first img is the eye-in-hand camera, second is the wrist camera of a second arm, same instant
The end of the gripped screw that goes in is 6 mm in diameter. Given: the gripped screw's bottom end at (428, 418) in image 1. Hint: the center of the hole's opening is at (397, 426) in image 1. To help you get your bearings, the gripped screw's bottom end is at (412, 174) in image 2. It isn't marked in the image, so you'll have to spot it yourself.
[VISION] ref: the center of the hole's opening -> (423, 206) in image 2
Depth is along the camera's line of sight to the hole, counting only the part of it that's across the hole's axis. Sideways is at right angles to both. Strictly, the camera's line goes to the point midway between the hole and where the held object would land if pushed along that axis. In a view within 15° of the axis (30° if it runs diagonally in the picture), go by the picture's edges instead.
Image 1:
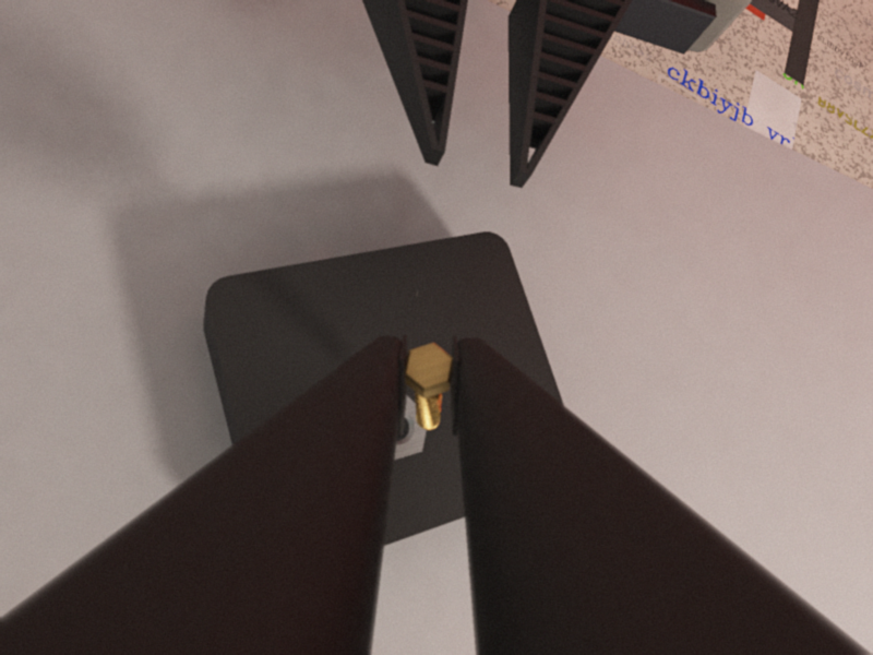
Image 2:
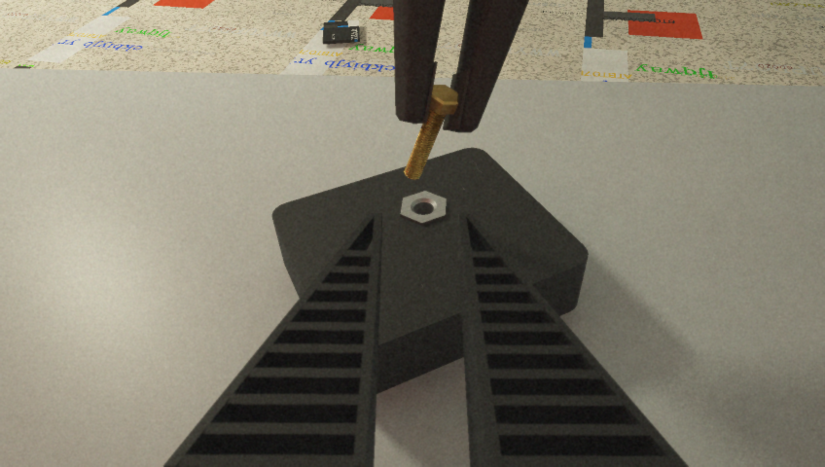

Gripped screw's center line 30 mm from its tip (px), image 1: (428, 372)
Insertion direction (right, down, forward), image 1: [-0.33, 0.29, 0.90]
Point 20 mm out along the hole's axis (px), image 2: (422, 160)
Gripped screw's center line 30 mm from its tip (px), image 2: (440, 103)
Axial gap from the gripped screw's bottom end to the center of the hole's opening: 15 mm
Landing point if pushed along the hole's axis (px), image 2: (413, 207)
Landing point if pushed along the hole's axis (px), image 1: (410, 427)
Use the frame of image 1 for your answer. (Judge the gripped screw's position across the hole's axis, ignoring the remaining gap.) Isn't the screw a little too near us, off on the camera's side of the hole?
No
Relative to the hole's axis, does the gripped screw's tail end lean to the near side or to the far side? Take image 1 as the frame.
Near side
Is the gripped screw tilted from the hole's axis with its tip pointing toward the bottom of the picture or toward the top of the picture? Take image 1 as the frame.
Down
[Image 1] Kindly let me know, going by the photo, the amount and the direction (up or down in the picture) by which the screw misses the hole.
Down, 2 mm
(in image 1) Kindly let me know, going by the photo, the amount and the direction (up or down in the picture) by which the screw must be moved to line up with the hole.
Up, 2 mm
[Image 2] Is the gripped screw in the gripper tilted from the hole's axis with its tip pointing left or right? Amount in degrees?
Left, 19°
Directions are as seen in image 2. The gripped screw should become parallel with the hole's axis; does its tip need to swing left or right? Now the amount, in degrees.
Right, 19°
